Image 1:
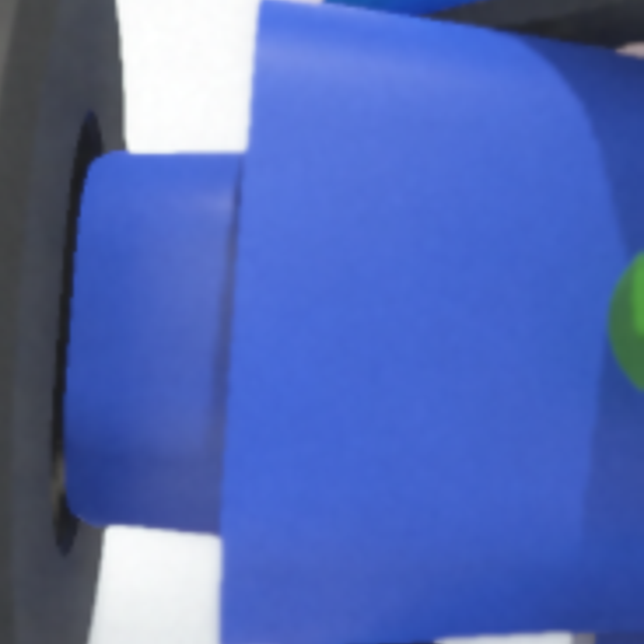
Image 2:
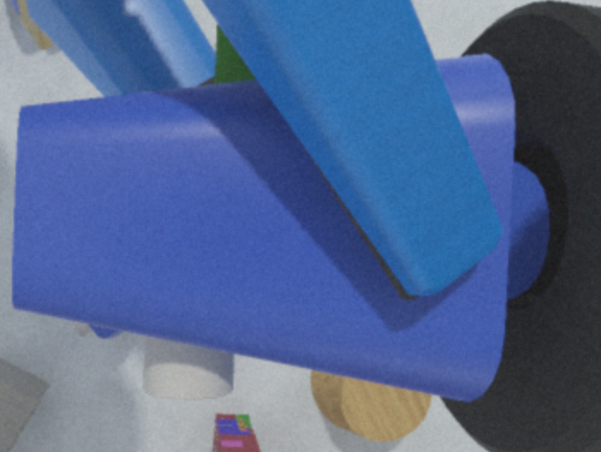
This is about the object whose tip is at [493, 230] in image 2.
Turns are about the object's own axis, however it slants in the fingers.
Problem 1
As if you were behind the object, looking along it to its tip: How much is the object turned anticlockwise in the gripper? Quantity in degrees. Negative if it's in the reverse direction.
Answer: -8
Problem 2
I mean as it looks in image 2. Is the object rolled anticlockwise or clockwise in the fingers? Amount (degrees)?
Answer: Clockwise, 8 degrees
